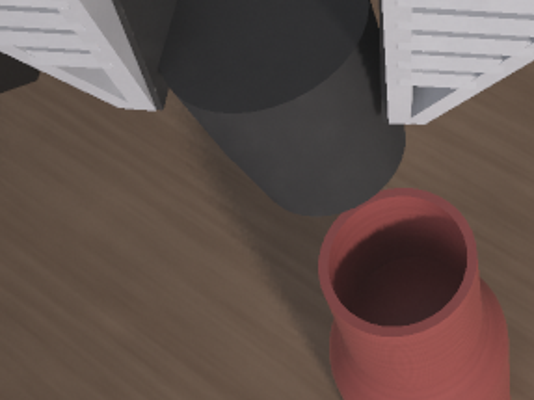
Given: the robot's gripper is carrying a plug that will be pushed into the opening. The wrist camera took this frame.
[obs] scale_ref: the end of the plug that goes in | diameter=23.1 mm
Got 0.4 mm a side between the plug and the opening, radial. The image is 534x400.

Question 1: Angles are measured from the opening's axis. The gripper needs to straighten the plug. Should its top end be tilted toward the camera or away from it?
toward
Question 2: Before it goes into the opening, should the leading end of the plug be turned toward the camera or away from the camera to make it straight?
away
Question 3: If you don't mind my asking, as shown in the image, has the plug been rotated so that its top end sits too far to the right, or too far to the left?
Its top end sits 7° too far to the left.
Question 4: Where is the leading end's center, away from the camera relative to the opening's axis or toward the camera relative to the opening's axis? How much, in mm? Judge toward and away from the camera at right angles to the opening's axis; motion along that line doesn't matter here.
toward, 1.4 mm
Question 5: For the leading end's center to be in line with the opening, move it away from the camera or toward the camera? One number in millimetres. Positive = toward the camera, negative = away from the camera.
-1.4
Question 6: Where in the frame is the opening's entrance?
(397,258)
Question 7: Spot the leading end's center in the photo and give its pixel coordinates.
(331,149)
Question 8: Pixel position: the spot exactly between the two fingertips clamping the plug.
(281,68)
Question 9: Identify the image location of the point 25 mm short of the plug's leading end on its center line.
(266,29)
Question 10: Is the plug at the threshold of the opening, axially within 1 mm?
no
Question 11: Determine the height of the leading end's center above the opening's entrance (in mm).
42.0 mm
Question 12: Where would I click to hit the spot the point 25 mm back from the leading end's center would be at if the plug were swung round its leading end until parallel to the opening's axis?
(295,35)
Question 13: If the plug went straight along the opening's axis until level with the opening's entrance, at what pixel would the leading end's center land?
(372,275)
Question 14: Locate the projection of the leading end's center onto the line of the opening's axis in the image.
(364,129)
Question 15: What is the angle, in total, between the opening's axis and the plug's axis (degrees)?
8°
